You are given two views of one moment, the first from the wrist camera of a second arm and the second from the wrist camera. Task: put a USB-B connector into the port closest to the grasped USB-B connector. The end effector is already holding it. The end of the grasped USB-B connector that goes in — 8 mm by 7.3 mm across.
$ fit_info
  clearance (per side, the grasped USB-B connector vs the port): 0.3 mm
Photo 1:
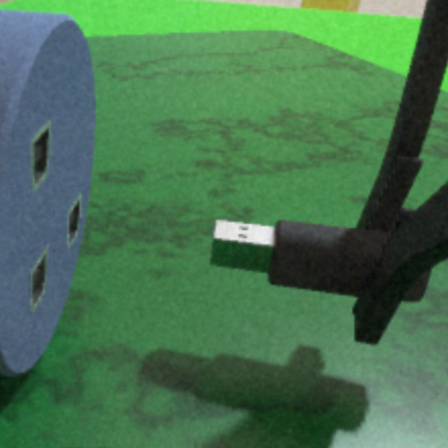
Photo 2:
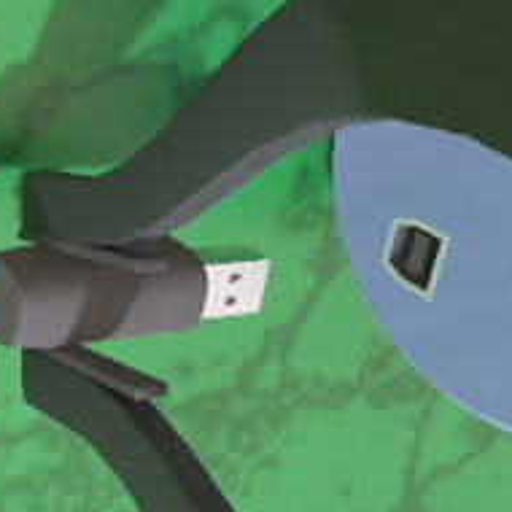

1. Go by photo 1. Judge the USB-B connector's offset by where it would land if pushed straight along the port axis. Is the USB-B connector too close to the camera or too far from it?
Too far

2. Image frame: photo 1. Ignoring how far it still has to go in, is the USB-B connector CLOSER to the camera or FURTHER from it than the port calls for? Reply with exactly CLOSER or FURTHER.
FURTHER
